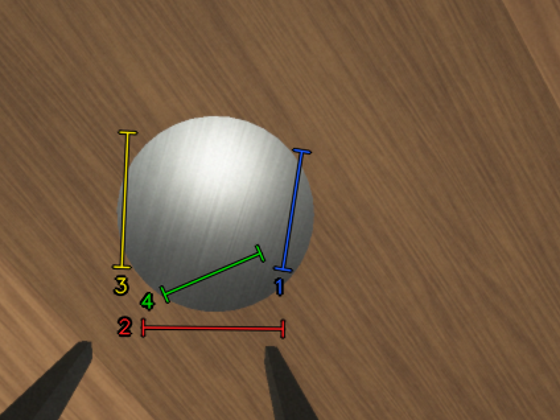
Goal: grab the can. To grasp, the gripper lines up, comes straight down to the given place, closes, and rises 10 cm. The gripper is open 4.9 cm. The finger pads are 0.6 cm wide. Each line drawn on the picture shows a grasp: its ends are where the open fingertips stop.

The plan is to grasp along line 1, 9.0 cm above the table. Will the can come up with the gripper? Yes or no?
No
